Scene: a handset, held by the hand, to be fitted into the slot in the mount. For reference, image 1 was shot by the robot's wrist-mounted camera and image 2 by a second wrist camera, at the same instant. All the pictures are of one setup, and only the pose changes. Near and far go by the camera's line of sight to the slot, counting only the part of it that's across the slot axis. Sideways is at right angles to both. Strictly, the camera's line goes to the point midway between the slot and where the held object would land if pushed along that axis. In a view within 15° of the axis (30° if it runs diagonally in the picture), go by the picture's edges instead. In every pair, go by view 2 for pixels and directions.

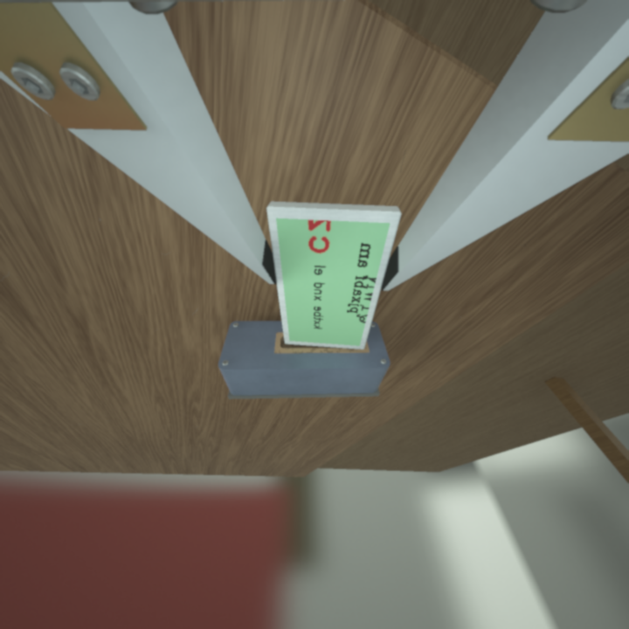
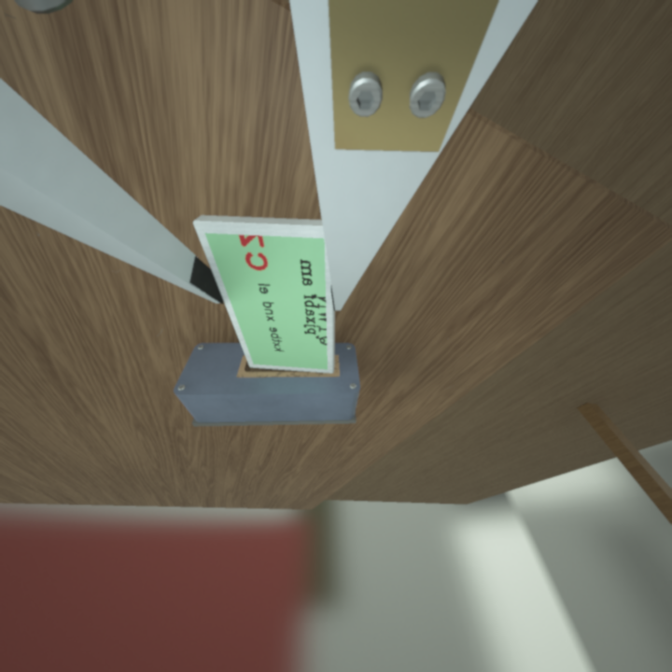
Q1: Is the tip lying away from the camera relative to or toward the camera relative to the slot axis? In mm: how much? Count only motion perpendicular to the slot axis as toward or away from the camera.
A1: toward, 2 mm
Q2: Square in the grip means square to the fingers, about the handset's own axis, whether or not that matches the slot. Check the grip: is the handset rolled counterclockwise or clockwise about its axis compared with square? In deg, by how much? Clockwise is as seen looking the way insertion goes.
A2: 0°
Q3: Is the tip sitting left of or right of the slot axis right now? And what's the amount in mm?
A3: right, 2 mm
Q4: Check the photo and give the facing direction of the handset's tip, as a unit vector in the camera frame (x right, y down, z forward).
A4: [-0.01, 0.71, 0.71]

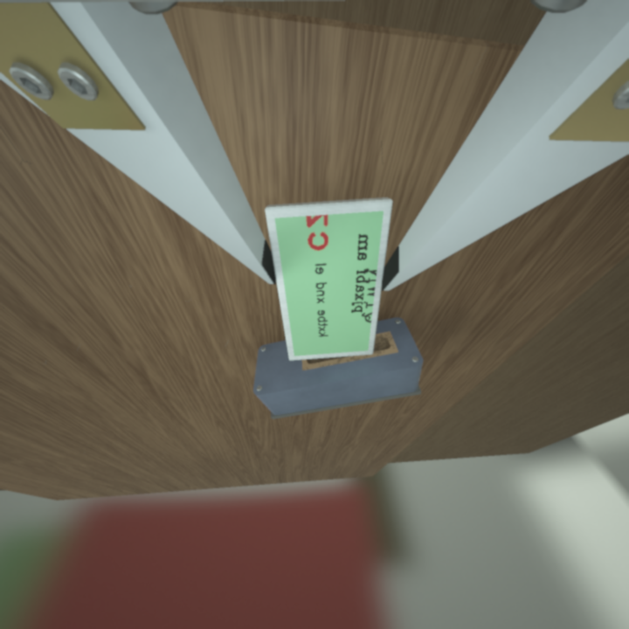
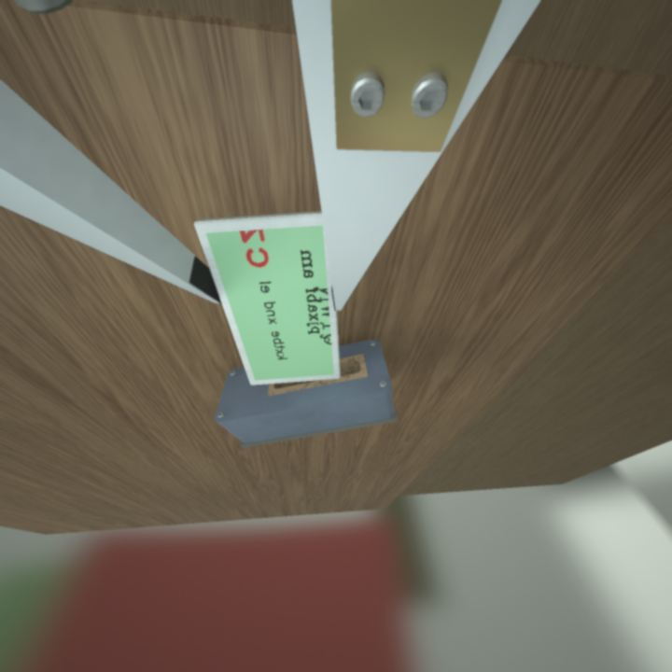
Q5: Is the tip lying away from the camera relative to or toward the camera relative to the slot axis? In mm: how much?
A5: toward, 1 mm
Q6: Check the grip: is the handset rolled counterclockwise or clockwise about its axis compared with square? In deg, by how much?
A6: counterclockwise, 7°
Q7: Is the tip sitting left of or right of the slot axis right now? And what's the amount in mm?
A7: left, 14 mm
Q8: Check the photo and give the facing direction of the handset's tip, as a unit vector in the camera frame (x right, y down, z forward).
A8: [0.05, 0.82, 0.56]
